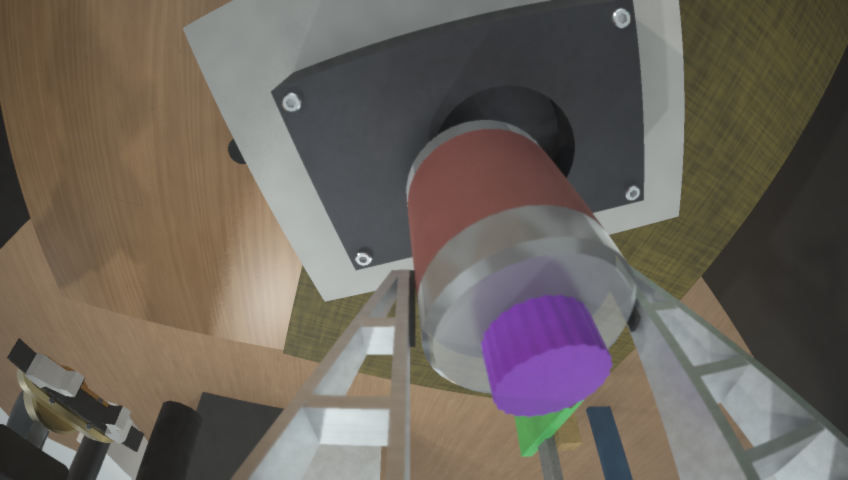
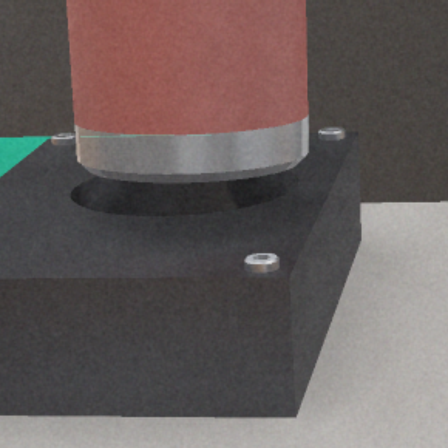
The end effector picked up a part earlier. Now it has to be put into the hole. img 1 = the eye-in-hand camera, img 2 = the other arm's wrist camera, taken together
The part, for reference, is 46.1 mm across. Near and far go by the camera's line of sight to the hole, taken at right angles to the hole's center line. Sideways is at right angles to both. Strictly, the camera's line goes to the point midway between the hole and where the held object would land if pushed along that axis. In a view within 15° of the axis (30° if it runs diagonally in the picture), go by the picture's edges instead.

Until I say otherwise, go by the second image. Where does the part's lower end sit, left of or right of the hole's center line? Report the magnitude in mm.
Right, 2.1 mm

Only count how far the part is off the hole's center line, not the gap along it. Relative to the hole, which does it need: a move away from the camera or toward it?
away
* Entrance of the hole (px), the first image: (506, 156)
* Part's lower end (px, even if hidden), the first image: (479, 186)
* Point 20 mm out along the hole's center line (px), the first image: (519, 185)
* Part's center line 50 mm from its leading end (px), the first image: (522, 296)
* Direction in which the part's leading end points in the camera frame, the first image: [-0.08, -0.59, 0.81]
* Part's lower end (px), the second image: (193, 164)
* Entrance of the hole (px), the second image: (184, 186)
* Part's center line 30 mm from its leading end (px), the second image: (186, 9)
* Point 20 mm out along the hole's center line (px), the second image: (177, 89)
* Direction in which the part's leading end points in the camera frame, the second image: [0.03, 0.94, 0.34]
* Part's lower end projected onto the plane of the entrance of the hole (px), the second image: (195, 199)
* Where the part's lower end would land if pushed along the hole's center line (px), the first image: (476, 176)

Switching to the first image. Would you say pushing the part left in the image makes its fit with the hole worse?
Yes

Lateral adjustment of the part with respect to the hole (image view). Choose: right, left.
Right
